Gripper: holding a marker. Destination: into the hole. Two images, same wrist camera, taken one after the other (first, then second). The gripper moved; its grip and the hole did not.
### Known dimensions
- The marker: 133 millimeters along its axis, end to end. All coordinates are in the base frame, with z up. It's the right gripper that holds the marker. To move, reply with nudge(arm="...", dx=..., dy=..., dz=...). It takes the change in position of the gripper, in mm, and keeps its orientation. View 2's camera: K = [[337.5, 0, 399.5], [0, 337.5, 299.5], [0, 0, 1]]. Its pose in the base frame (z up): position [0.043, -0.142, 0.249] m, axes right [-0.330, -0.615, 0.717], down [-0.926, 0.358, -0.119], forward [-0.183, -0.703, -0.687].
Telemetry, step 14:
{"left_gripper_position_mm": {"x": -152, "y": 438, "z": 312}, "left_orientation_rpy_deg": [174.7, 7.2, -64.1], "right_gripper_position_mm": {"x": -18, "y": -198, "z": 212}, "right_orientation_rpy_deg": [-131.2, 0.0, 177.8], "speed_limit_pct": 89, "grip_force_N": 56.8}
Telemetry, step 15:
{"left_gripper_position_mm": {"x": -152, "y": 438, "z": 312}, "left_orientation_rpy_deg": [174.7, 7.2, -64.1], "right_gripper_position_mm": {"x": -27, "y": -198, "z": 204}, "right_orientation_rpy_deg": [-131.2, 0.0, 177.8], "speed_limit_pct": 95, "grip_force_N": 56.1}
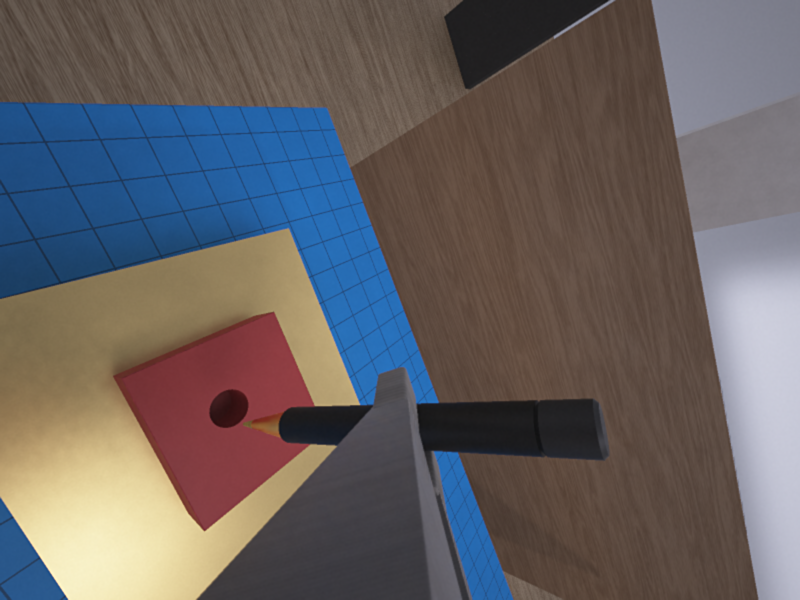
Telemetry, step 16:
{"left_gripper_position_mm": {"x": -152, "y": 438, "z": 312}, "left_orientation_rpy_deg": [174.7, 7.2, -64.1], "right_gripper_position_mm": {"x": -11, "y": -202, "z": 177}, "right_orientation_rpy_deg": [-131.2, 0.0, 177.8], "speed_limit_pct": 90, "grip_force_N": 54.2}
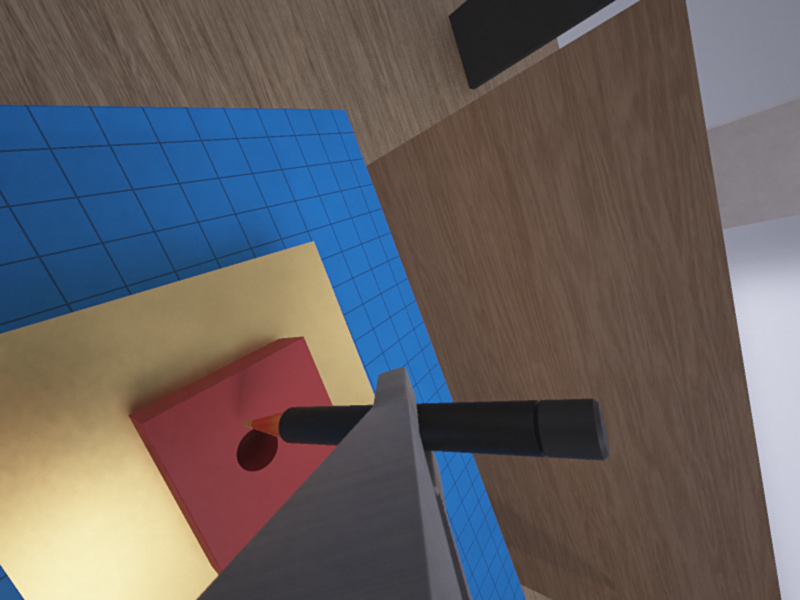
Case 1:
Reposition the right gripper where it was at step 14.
nudge(arm="right", dx=-7, dy=4, dz=35)
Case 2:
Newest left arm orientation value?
[174.7, 7.2, -64.1]
